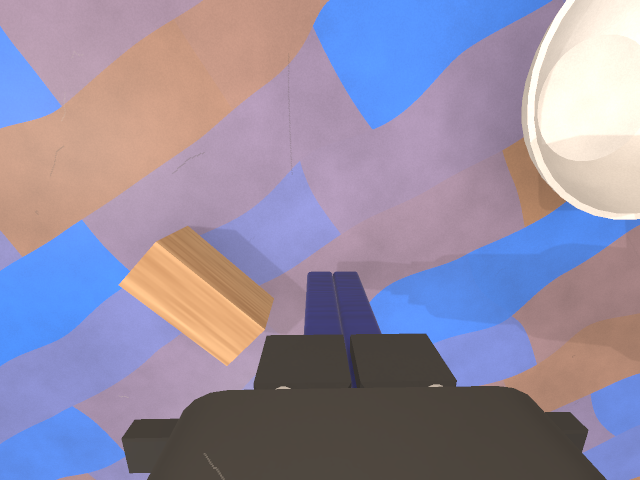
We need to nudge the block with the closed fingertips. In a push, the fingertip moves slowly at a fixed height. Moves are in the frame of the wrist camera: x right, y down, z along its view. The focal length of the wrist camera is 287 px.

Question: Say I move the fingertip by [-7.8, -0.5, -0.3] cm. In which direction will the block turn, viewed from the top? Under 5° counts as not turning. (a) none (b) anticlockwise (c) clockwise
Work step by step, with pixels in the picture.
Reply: The push goes from [332, 285] to [188, 277].
In the picture, it goes mostly left.
The center of mass is at [206, 292]. Projected to the push's height, it's at [203, 295].
The push's line passes above the center of mass.
Pushing left, above the center of mass, turns it counterclockwise.
Answer: b

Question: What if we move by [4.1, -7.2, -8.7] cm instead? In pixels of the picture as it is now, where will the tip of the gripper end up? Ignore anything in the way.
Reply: [511, 51]
